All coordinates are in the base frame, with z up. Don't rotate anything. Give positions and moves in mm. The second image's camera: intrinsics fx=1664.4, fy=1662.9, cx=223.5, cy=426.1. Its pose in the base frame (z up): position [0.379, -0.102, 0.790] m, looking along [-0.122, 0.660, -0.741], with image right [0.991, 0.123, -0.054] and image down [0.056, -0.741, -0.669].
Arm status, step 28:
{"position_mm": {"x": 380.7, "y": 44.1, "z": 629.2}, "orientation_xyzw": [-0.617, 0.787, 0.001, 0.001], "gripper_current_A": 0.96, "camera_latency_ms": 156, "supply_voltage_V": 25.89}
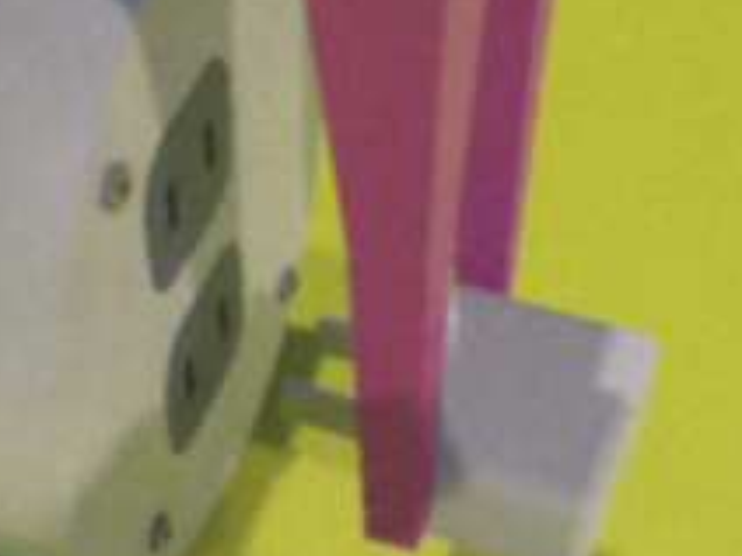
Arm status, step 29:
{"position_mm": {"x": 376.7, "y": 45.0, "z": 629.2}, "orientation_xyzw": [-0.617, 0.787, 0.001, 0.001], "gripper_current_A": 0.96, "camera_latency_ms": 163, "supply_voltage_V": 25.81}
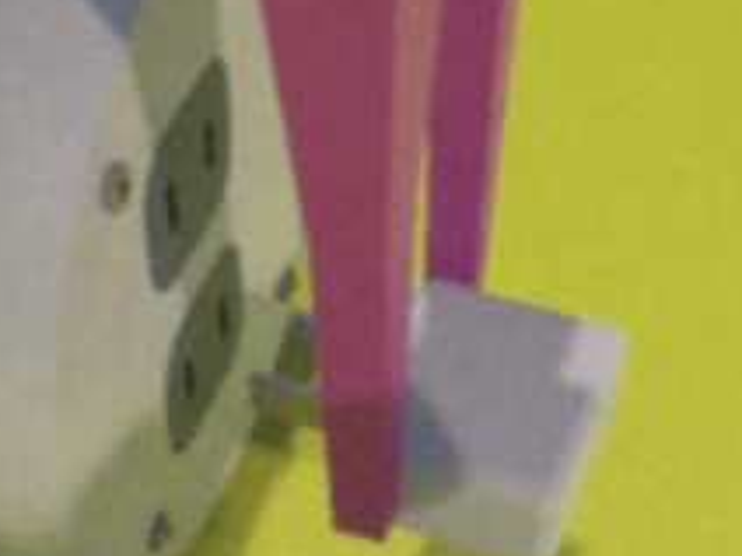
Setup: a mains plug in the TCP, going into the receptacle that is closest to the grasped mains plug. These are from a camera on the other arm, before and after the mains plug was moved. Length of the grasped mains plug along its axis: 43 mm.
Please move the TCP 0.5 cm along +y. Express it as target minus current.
{"x": 0.0, "y": 5.0, "z": 0.0}
